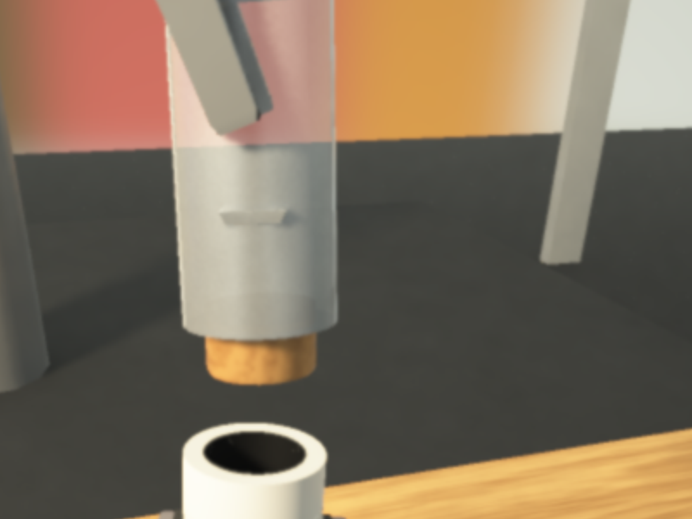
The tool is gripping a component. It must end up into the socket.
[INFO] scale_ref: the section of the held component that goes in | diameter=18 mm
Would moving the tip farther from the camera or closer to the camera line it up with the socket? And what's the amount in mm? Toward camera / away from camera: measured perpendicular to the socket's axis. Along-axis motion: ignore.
3.0 mm farther

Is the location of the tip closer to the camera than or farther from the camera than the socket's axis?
closer

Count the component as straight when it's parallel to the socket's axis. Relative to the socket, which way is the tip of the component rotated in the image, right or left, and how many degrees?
Right, 3 degrees

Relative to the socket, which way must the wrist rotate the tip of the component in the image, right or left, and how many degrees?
Left, 3 degrees

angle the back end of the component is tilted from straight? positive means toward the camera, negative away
-3°

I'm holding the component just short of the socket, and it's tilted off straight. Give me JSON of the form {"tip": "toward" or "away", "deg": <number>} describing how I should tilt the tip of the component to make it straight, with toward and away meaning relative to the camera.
{"tip": "away", "deg": 3}

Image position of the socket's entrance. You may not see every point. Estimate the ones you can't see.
(254, 451)

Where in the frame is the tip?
(261, 369)

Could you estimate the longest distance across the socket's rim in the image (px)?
104

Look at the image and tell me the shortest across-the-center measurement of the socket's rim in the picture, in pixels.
45

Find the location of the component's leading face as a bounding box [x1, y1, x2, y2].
[210, 355, 313, 384]

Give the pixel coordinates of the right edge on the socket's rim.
(306, 453)

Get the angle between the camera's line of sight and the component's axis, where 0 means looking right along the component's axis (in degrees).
74

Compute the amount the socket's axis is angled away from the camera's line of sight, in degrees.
65

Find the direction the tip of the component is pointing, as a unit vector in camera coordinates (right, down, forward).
[0.04, 0.97, 0.26]

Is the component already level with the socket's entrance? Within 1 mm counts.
no

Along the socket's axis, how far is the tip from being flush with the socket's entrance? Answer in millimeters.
16.4 mm

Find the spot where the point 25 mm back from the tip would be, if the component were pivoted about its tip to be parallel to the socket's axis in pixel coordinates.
(265, 218)

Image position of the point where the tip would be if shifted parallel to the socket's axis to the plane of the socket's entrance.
(259, 459)
